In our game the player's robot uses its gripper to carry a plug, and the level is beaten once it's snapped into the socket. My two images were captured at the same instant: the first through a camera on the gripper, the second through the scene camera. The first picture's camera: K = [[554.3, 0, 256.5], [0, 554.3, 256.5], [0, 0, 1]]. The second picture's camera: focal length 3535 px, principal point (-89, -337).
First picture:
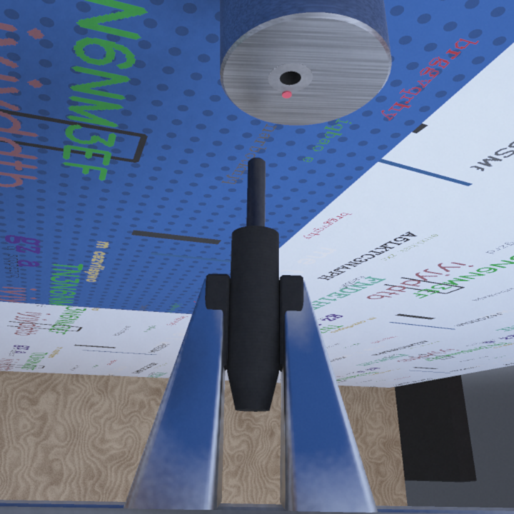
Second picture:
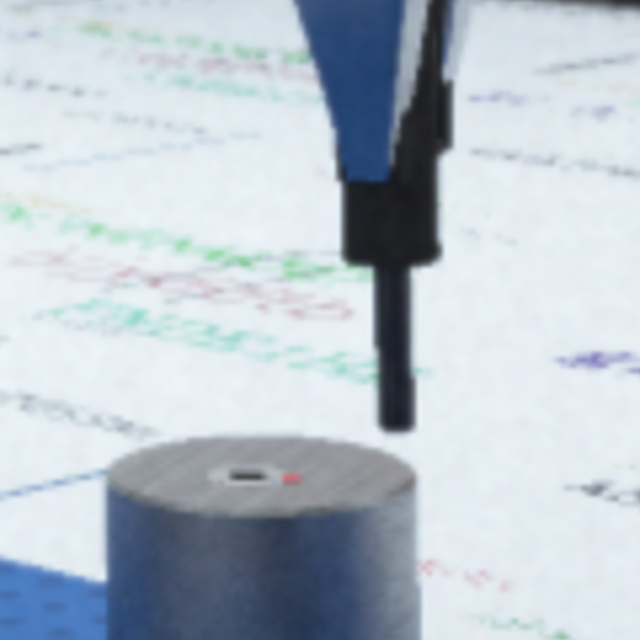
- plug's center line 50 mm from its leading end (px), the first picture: (252, 389)
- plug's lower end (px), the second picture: (396, 431)
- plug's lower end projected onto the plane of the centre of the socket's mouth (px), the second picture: (397, 506)
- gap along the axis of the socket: 7.7 mm
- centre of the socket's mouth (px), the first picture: (290, 78)
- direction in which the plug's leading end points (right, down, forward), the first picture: [0.02, -0.94, 0.34]
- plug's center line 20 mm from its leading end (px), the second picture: (391, 239)
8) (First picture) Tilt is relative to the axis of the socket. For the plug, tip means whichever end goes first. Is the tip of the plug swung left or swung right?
It's swung right.
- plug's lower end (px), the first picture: (256, 160)
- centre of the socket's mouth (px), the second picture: (248, 476)
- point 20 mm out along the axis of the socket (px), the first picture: (295, 167)
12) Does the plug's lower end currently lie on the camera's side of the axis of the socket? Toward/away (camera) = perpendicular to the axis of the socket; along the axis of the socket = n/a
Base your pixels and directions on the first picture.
no
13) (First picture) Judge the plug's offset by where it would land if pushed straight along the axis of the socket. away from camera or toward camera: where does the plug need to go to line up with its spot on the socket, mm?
toward camera, 18.0 mm
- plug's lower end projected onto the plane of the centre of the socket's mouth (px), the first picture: (255, 130)
